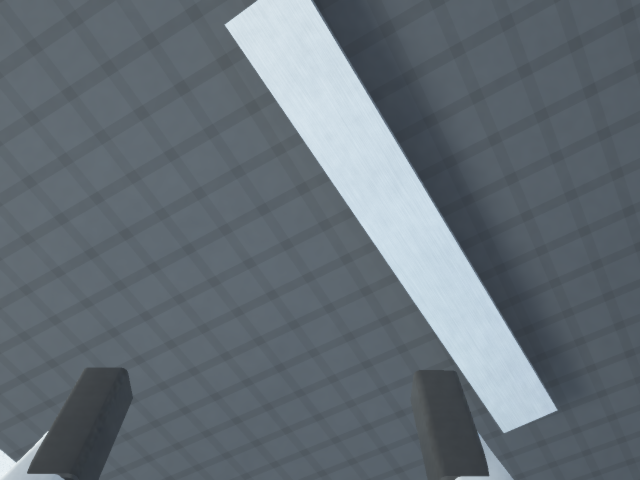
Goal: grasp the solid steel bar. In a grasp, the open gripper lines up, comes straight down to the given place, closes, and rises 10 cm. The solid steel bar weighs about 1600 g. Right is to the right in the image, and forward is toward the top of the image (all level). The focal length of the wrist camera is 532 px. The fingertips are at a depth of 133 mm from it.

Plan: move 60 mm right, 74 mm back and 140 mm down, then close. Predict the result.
A finger hits the solid steel bar on the way in.

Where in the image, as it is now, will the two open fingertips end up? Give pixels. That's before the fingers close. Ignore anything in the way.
(342, 308) and (470, 309)

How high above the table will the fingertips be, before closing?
8 mm
